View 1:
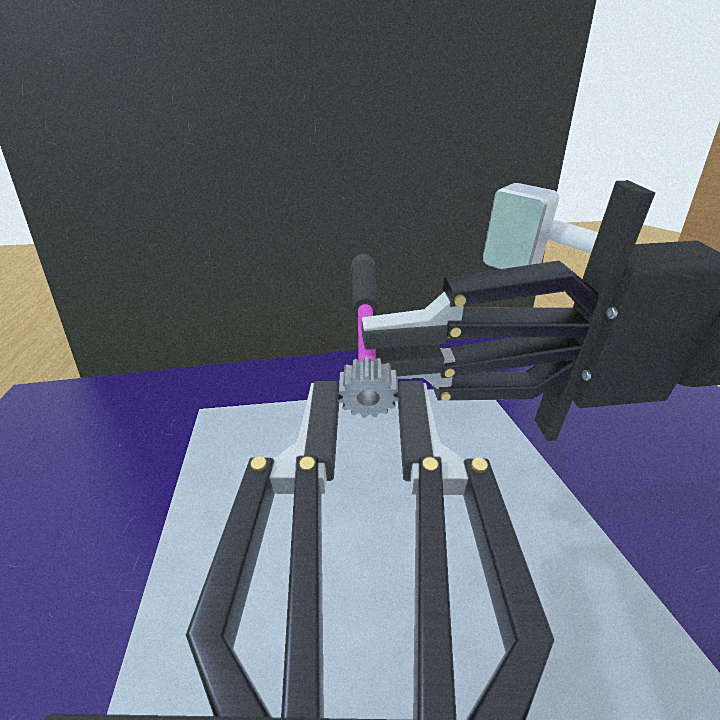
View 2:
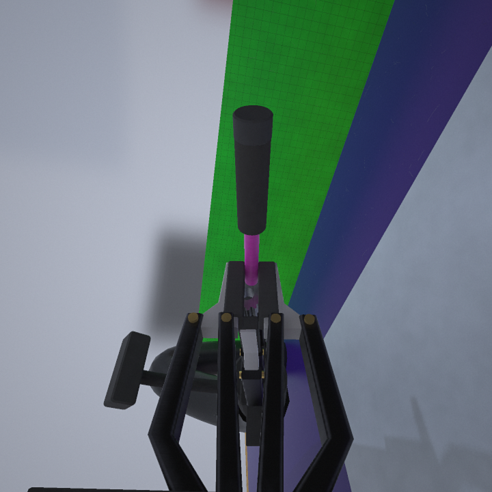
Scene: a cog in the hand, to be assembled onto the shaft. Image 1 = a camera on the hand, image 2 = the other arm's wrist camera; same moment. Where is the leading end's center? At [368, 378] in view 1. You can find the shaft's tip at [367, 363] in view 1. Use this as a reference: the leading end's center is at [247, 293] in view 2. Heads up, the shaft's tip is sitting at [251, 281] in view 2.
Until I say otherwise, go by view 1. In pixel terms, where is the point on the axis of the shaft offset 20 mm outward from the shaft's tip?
[369, 395]

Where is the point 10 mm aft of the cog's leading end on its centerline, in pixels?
[368, 397]

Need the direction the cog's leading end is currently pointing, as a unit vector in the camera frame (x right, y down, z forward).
[0.02, -0.67, 0.75]

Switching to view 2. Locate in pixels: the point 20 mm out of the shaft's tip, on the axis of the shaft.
[251, 300]

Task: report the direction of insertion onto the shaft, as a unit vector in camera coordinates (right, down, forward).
[-0.01, -0.68, -0.73]

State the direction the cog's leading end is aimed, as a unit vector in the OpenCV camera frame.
[-0.08, -0.66, -0.75]

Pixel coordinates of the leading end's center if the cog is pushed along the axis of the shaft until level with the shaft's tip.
[247, 281]

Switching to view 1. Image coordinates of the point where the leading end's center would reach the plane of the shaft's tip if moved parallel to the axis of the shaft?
[367, 359]

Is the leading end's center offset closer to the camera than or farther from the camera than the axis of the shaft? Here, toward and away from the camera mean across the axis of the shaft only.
Closer

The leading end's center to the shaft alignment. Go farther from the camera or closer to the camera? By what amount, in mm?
Farther, 2.5 mm

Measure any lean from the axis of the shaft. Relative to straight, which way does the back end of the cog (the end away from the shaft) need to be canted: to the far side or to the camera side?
Camera side

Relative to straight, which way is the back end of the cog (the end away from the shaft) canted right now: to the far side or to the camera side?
Far side

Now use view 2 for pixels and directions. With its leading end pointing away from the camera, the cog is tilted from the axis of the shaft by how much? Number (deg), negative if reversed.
-2

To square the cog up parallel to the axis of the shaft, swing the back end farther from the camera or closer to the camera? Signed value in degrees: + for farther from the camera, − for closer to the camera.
-2

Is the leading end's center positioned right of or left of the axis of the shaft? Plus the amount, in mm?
Left, 2.5 mm
